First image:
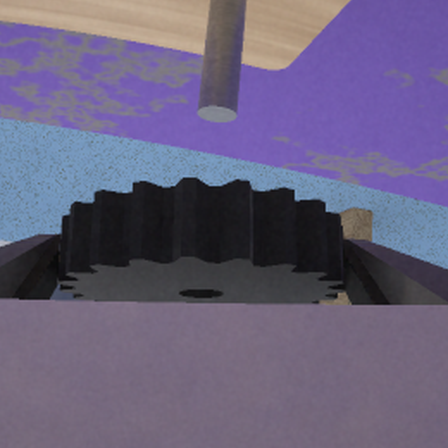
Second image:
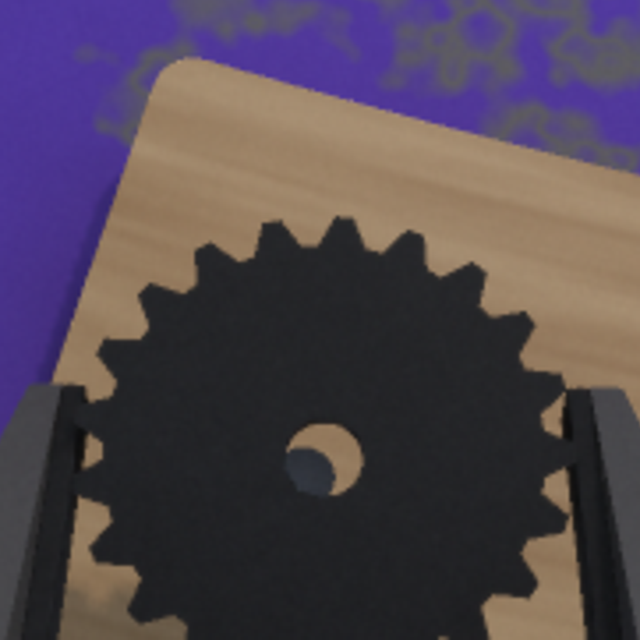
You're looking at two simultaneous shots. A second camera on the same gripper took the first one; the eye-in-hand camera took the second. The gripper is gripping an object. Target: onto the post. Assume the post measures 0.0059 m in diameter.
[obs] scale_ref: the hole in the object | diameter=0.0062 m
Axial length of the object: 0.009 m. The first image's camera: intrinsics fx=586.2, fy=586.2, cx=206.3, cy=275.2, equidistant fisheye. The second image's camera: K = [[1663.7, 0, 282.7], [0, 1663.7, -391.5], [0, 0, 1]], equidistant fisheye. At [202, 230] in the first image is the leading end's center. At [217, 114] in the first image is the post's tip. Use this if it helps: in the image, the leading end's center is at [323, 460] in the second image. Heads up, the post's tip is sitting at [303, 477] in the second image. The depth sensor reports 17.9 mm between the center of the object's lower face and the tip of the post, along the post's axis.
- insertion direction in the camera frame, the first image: [0.10, -0.99, 0.14]
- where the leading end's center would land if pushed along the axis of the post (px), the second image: [307, 481]
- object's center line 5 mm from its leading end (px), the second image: [323, 458]
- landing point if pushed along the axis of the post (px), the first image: [214, 113]
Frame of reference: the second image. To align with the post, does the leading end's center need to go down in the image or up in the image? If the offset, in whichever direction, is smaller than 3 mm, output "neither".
neither
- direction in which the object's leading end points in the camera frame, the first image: [0.01, -0.97, 0.22]
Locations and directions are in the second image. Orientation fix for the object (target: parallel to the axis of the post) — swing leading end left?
yes
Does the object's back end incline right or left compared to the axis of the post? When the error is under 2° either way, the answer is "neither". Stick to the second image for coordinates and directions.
left
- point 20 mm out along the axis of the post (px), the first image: [203, 246]
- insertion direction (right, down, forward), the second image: [-0.06, 0.58, 0.81]
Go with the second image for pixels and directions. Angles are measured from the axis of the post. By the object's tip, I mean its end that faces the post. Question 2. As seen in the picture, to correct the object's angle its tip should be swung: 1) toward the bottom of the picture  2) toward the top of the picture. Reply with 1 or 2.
1
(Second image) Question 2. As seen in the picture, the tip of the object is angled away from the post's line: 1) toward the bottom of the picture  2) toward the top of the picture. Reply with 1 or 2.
2
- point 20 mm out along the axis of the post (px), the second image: [320, 452]
